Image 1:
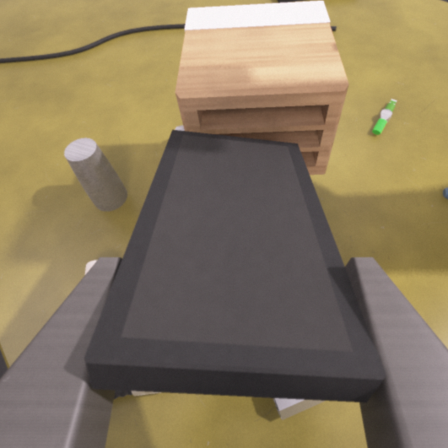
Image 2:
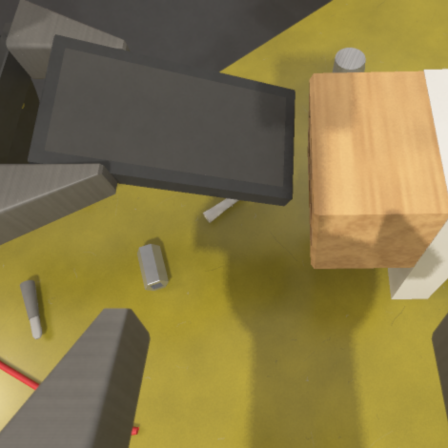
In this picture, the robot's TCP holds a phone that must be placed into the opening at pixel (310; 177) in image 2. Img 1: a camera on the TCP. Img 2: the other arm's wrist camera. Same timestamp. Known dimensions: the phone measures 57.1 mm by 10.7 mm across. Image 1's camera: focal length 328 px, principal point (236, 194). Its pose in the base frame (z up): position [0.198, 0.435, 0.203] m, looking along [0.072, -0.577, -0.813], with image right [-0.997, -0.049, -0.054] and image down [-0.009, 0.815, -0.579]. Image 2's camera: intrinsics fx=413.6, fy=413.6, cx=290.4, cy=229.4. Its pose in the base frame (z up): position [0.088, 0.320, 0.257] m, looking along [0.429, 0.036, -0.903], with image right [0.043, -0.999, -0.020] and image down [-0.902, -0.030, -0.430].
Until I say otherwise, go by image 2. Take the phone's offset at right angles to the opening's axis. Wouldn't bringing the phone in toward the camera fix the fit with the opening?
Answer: Yes
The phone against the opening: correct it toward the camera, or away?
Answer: toward the camera
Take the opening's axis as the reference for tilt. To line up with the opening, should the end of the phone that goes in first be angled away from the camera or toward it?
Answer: toward
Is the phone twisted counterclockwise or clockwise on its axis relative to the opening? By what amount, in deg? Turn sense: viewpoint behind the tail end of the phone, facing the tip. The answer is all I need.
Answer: 10.2° clockwise
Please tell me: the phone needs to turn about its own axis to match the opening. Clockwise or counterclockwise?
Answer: counterclockwise
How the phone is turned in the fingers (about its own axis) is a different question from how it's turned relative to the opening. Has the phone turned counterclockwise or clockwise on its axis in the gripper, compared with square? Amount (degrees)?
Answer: 7.1° clockwise
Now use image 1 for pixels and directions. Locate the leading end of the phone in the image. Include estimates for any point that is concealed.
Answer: (234, 146)
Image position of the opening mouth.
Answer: (261, 141)
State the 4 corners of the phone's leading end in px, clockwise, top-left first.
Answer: (173, 130), (295, 144), (291, 161), (173, 149)
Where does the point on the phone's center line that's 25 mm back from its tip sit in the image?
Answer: (234, 174)
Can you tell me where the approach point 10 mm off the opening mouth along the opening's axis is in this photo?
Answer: (262, 156)
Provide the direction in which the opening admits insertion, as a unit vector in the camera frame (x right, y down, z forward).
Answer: [0.00, -0.81, 0.58]
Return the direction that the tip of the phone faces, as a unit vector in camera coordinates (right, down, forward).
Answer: [-0.01, -0.56, 0.83]
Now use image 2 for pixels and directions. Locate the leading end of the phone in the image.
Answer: (290, 147)
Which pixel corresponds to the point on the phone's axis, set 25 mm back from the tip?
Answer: (240, 138)
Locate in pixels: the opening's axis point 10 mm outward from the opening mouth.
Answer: (289, 177)
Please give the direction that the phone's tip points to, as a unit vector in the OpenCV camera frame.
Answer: [0.94, 0.11, 0.31]
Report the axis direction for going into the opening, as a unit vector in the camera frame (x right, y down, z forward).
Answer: [1.00, -0.01, -0.02]
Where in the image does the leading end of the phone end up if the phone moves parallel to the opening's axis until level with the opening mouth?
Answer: (309, 147)
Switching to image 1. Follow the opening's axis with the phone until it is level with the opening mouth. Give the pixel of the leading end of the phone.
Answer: (234, 132)
